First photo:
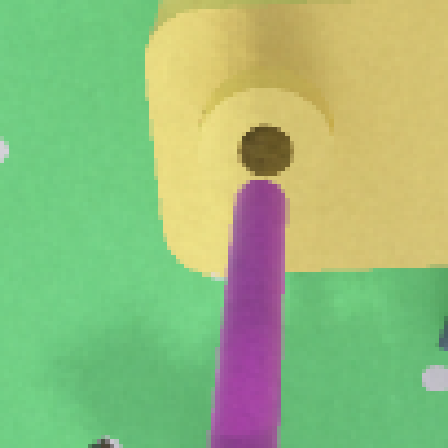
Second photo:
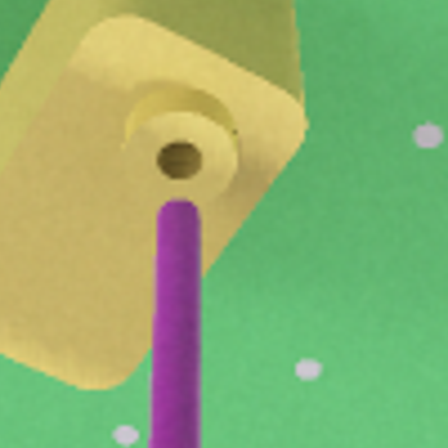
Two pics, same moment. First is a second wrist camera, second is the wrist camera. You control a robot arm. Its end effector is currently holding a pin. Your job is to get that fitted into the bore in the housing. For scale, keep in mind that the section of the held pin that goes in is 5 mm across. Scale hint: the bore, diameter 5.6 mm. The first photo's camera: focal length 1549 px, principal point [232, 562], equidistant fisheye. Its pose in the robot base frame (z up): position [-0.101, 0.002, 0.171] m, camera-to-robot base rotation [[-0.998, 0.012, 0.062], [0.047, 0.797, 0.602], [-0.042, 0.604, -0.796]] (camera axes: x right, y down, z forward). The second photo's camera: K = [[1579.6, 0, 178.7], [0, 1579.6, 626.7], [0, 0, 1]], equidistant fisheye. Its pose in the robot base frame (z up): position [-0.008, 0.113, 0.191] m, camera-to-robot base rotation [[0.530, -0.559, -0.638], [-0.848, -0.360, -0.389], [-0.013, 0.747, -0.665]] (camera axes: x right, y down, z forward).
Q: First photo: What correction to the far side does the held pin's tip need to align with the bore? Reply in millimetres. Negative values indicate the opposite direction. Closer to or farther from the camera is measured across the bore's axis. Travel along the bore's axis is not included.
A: -0.1
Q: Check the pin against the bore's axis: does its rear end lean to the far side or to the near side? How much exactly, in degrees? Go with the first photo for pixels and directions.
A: 0 degrees
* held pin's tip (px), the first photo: [260, 203]
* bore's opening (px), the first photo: [265, 151]
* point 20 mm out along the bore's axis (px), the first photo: [260, 234]
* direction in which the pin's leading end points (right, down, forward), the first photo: [0.04, -0.60, 0.80]
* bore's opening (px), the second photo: [180, 160]
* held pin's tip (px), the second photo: [178, 216]
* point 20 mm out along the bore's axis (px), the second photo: [177, 252]
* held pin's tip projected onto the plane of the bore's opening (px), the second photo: [180, 159]
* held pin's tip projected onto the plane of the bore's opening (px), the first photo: [264, 152]
